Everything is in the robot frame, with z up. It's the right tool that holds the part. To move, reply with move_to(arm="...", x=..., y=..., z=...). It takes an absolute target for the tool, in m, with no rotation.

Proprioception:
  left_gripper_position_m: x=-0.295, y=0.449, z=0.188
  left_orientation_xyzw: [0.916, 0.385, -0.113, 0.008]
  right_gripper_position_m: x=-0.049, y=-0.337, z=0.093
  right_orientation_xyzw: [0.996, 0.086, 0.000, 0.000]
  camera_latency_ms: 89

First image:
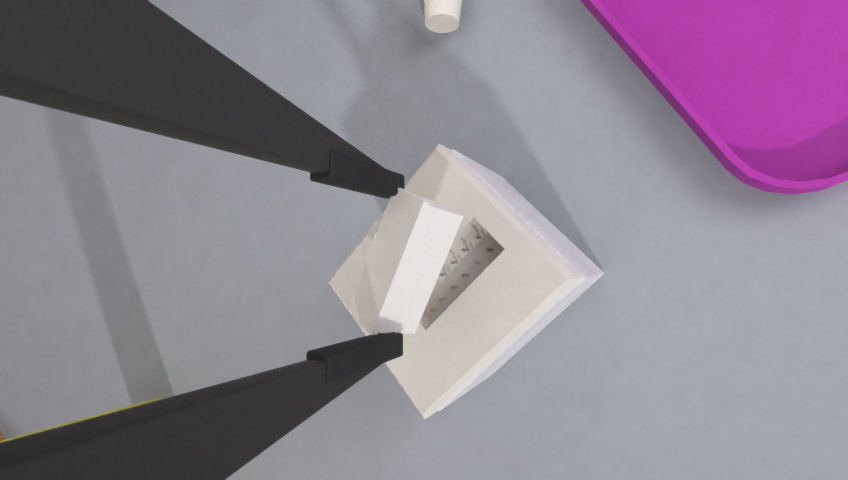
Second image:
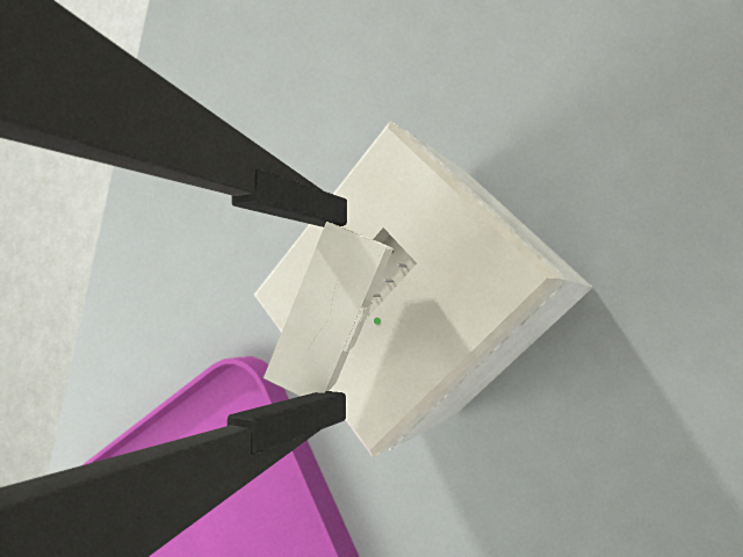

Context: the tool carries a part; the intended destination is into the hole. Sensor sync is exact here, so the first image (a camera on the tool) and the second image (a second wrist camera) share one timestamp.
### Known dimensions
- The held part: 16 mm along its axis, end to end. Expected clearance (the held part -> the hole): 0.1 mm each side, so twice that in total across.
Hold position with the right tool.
move_to(arm="right", x=-0.049, y=-0.337, z=0.093)
